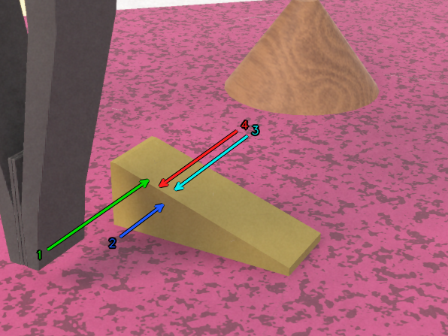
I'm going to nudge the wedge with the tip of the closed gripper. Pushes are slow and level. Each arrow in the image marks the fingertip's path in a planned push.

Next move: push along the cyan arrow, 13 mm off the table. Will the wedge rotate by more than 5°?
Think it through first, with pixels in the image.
The push goes from (246, 136) to (175, 189).
In the image, it goes mostly left.
The center of mass is at (193, 205). Projected to the push's height, it's at (193, 192).
The push's line passes above the center of mass.
Pushing left, above the center of mass, turns it counterclockwise.
Answer: Yes.
